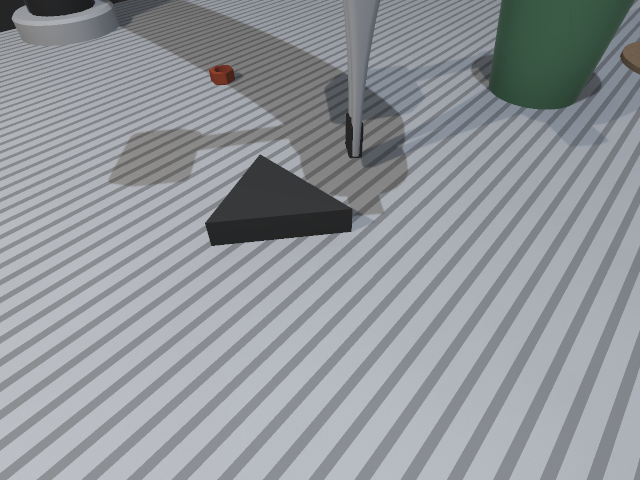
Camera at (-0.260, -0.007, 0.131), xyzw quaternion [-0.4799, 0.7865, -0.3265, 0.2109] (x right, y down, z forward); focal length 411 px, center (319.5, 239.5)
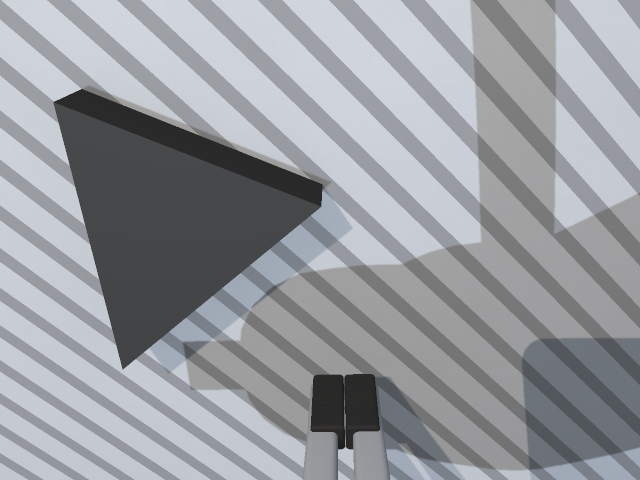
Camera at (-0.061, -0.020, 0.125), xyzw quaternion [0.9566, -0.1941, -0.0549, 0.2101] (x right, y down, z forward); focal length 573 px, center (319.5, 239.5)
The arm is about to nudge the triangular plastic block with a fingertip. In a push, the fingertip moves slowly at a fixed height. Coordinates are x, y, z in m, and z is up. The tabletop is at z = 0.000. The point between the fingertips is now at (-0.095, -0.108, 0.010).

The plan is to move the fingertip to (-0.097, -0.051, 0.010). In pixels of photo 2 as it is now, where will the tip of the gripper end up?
(231, 193)

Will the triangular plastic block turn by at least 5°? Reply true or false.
true

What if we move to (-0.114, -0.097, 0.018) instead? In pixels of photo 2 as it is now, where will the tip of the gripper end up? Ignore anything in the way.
(250, 396)
